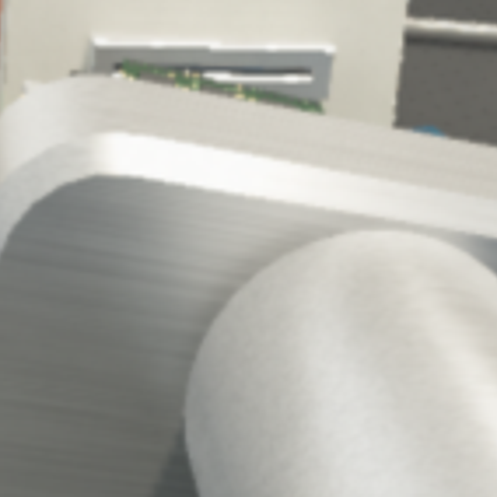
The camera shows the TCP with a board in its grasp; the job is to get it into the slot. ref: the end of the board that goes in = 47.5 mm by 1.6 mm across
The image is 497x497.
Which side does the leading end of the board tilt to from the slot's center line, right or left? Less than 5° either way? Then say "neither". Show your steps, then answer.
Leading end at (222,83)
10 mm back along its center line: (223,96)
If it were straight, that would be at (231,96)
The difference has a component of 7.8 px left
At about 4.33 px/mm, that's 7.8 / 4.33 = 1.8 mm
Its tail end leans asin(1.8 / 10) = 10° that way, so its leading end points right
Final answer: Right
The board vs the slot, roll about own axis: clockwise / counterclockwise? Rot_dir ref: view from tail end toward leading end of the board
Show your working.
Across its leading end, its midline runs from (125,60) to (319,105)
Matched to the slot, that would run from (122,75) to (321,91)
So it's rolled about 9° clockwise
Final answer: Clockwise
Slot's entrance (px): (214,71)
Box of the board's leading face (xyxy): [124, 57, 319, 108]
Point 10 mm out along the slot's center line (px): (222,84)
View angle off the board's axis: 18°
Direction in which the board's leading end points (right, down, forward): [-0.02, -0.21, 0.98]
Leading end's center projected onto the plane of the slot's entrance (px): (214,70)
